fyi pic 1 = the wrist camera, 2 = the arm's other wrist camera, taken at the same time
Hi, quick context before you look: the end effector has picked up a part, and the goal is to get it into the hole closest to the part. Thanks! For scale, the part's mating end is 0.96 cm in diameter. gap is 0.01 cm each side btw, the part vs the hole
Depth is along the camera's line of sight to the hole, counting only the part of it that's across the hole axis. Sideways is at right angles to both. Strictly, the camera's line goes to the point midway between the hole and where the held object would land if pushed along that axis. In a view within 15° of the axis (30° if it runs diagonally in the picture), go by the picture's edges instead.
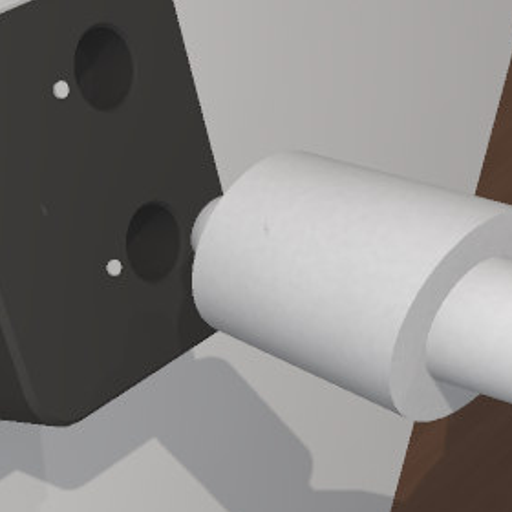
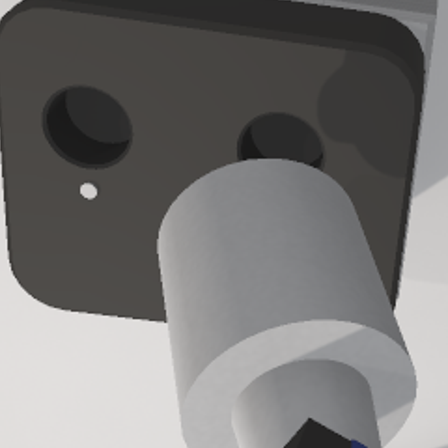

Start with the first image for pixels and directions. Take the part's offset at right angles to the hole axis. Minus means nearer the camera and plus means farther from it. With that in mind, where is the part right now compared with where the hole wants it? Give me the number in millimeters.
-1.9 mm
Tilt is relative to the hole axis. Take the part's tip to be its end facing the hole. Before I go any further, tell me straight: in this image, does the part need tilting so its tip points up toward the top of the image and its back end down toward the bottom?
No
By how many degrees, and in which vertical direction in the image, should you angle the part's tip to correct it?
21° down
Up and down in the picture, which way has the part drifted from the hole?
Up
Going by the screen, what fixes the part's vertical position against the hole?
Bring it lower
